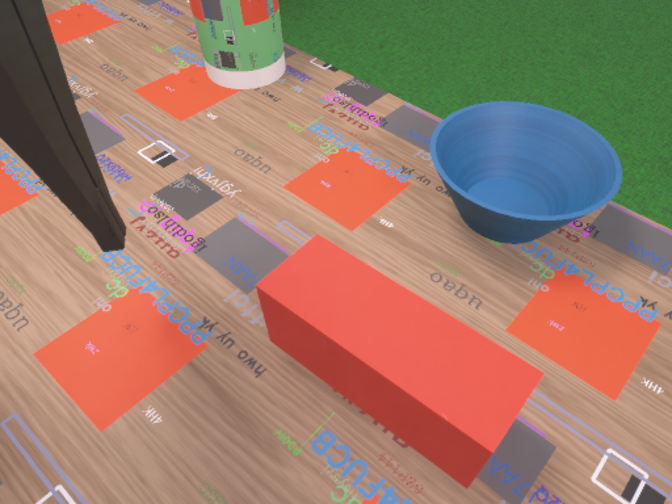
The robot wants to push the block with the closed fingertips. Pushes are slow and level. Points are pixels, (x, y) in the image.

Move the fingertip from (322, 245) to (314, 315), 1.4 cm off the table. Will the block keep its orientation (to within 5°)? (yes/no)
no
